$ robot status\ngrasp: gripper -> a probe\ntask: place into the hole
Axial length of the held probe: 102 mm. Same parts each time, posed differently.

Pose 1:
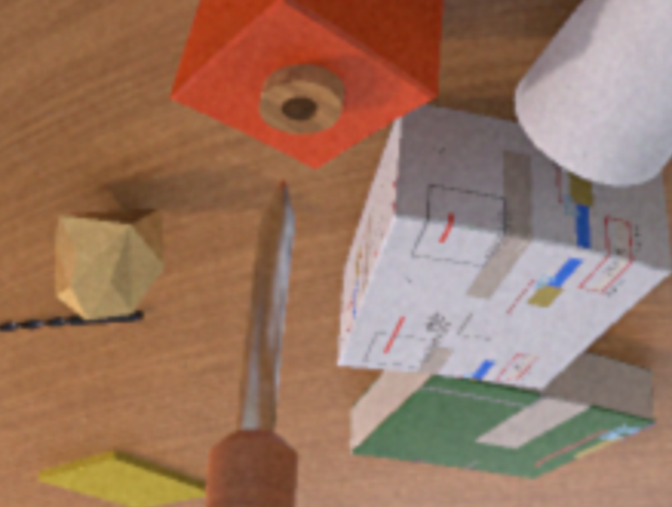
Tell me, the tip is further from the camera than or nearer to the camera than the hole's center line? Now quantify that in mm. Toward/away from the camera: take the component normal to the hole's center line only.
Nearer, 4.8 mm
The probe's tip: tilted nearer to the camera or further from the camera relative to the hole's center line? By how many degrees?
0°
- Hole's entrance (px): (300, 109)
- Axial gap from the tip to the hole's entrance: 19.0 mm

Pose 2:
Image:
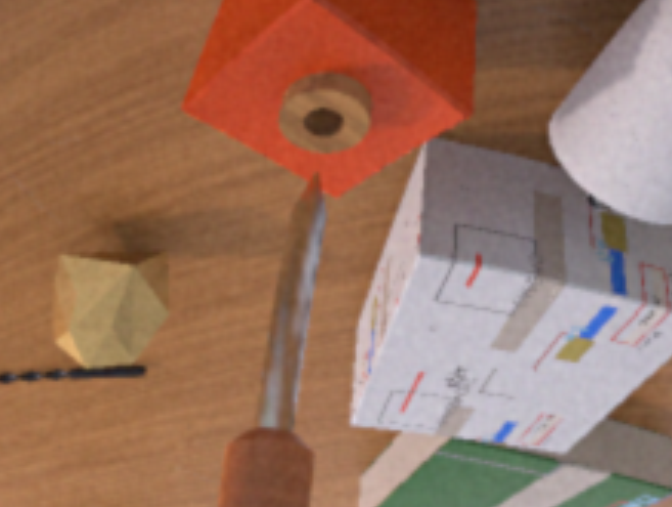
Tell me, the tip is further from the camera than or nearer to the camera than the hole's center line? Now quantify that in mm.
Further, 1.2 mm
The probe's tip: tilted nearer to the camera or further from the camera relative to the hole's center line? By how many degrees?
Nearer, 8°
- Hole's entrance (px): (323, 122)
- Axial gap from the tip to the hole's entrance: 9.5 mm
